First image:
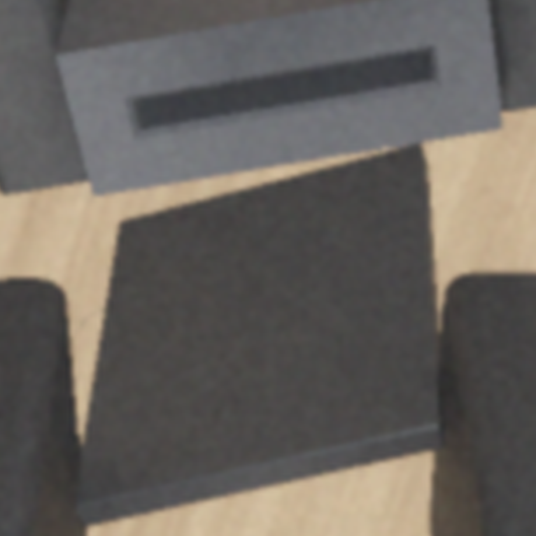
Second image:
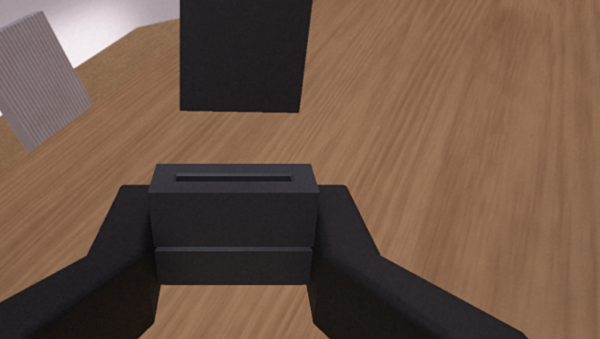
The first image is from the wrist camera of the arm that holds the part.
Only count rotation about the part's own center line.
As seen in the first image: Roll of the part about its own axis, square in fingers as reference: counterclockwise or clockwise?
counterclockwise
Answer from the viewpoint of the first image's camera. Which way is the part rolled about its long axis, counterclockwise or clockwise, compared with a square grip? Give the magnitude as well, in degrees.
18 degrees counterclockwise
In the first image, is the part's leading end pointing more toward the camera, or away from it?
away
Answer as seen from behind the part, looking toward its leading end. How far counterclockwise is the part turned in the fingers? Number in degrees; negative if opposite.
18
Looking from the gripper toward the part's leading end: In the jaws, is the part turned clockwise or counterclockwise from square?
counterclockwise
